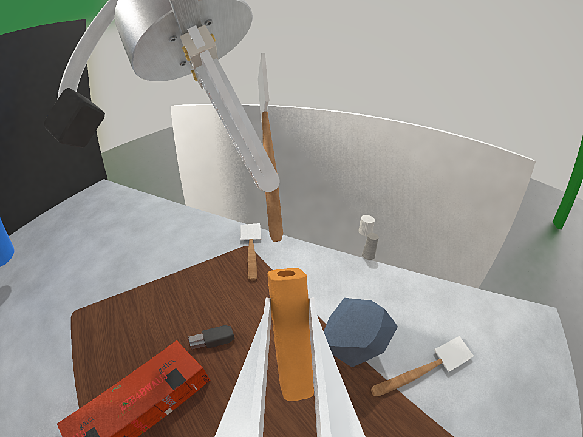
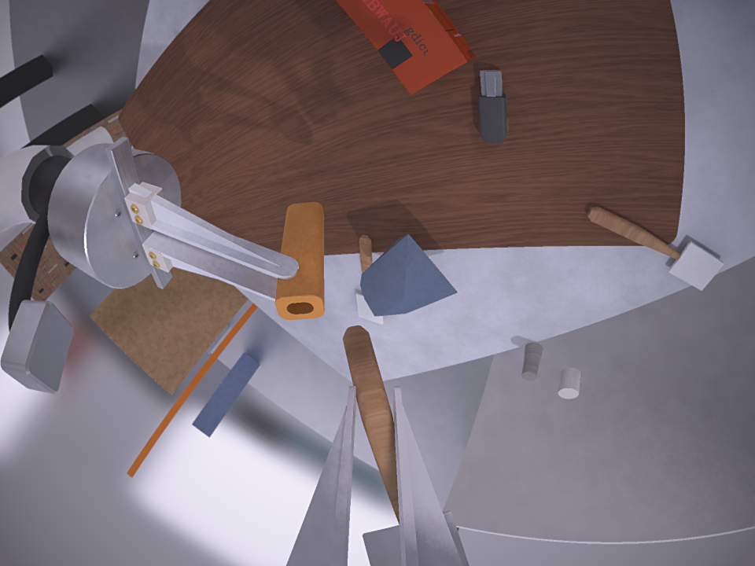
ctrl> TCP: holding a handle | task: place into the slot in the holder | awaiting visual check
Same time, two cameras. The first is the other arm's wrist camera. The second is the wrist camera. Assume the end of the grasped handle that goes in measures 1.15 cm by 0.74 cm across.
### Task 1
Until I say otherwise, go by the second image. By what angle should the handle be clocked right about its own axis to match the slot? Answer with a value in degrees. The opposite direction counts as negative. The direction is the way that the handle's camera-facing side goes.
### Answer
0.0

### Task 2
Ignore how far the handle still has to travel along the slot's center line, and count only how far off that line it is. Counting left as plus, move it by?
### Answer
23.5 mm

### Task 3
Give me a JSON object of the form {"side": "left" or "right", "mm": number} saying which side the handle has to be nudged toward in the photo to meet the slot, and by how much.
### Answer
{"side": "left", "mm": 23.5}

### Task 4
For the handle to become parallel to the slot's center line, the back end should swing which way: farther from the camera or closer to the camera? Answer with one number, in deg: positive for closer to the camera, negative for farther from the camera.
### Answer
-0.9

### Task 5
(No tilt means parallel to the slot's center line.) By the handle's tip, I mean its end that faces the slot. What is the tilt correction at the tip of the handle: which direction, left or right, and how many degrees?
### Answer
Right, 7.5°

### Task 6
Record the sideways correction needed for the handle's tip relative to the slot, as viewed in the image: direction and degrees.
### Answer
Right, 7.5°

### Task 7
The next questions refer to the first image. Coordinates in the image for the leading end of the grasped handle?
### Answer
[277, 241]

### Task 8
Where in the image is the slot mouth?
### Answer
[286, 273]

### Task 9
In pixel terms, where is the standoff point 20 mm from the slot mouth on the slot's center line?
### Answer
[282, 232]

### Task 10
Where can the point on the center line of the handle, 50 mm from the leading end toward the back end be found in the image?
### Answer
[268, 157]

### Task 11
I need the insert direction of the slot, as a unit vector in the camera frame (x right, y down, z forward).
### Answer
[0.08, 1.00, 0.04]

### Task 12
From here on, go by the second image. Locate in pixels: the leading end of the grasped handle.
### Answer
[354, 328]

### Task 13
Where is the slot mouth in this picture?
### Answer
[300, 308]

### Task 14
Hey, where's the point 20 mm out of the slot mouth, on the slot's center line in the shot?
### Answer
[298, 346]

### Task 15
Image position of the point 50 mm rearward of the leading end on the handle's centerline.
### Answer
[383, 441]

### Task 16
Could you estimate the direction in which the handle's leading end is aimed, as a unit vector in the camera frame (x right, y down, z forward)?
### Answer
[-0.24, -0.73, 0.64]

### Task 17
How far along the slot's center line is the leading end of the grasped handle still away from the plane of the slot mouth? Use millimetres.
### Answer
13.3 mm

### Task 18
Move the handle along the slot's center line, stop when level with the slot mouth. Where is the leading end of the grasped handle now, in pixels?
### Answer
[351, 304]

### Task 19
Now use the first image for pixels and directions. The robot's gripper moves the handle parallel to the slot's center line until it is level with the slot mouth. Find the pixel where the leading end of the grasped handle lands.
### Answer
[278, 264]
